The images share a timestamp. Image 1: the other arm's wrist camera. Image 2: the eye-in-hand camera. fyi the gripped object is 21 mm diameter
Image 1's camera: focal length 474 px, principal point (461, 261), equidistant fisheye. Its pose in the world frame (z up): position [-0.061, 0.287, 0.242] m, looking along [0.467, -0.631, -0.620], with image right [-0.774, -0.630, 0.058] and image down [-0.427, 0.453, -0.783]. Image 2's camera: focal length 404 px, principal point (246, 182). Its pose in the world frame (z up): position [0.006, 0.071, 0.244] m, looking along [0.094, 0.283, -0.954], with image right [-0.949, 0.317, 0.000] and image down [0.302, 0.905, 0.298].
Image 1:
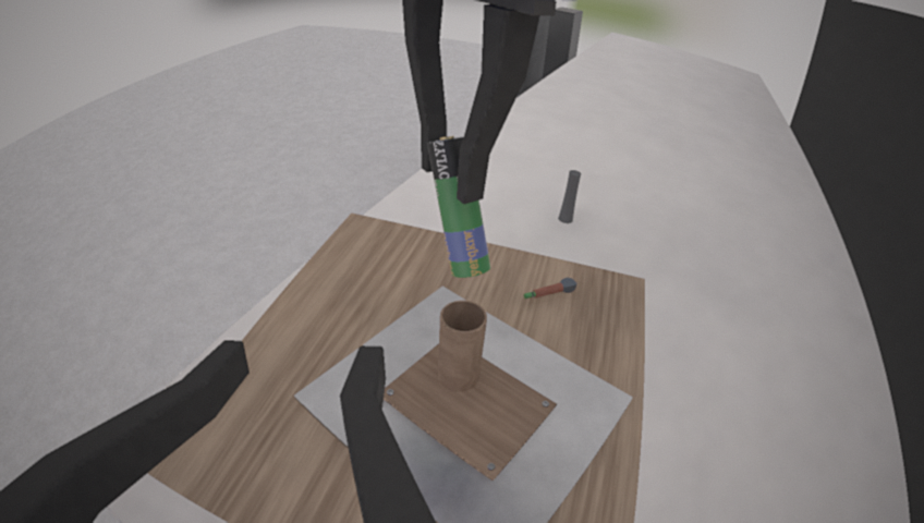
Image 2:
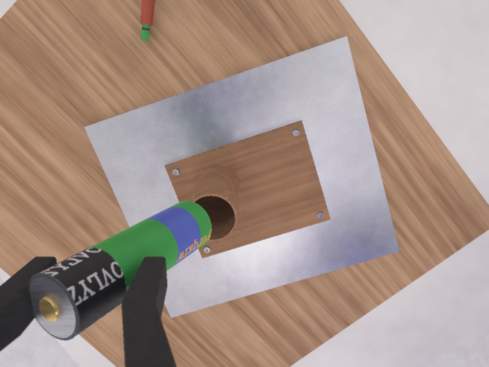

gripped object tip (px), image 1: (471, 271)
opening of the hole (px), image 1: (463, 315)
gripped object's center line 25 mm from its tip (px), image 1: (463, 225)
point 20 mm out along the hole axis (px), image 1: (466, 288)
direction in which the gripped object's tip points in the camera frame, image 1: [0.17, 0.95, 0.26]
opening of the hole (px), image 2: (211, 218)
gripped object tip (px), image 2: (191, 223)
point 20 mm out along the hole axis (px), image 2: (207, 235)
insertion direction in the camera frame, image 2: [0.00, -0.30, 0.95]
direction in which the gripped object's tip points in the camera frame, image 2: [0.45, -0.25, 0.86]
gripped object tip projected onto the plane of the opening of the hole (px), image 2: (197, 204)
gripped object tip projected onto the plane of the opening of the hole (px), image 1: (468, 304)
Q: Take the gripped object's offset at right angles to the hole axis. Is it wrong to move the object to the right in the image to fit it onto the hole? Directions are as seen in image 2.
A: No
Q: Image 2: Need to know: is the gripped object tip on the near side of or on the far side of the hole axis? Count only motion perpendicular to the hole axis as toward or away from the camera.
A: near side
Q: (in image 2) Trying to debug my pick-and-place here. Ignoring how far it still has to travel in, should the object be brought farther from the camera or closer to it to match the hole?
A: Farther
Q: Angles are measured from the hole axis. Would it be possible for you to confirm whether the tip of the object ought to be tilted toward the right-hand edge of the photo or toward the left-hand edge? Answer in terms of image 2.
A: It ought to be tilted toward the left-hand edge.
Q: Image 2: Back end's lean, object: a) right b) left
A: b
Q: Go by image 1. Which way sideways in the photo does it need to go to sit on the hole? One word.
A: left
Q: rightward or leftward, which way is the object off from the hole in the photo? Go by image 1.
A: rightward
